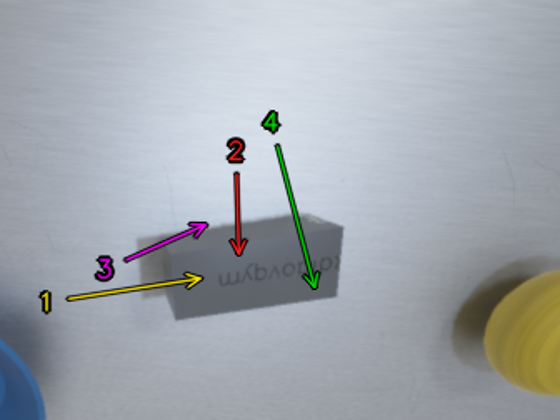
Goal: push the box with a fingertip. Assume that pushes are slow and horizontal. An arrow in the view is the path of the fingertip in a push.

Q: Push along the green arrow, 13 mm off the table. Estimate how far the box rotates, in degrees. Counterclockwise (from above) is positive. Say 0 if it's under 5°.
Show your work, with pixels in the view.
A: The push goes from (277, 145) to (314, 287).
In the view, it goes mostly down.
The center of mass is at (243, 265). Projected to the push's height, it's at (239, 261).
The push's line passes right of the center of mass.
Pushing down, right of the center of mass, turns it clockwise.
Answer: -50
